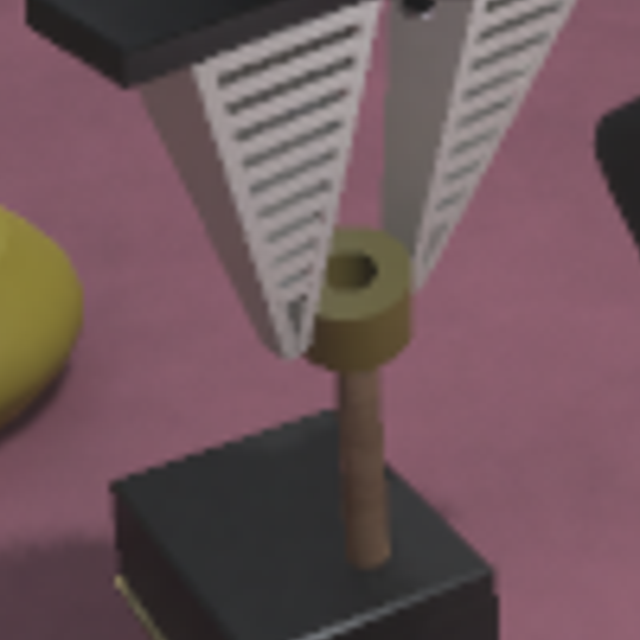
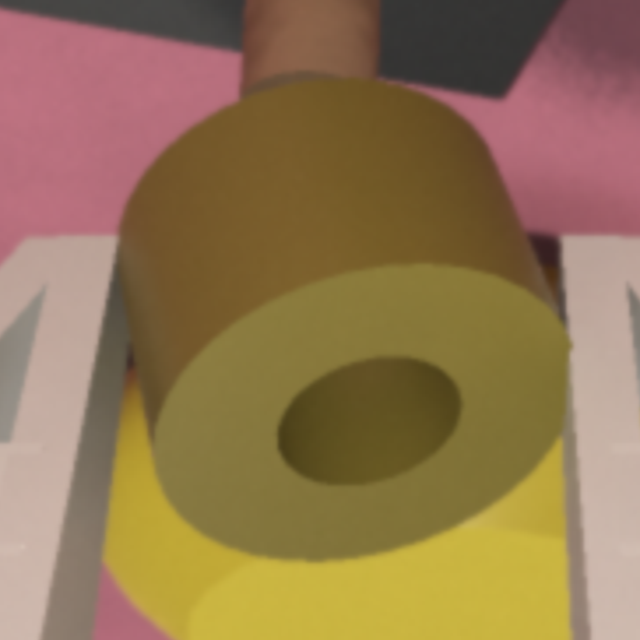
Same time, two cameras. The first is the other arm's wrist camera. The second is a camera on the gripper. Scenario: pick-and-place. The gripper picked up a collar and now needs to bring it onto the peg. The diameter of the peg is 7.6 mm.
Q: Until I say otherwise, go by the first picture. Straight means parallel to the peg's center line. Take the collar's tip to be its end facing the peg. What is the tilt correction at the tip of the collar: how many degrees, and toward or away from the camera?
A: 21° toward the camera
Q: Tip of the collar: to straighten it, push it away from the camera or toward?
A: Toward
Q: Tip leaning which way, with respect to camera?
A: Away from the camera.
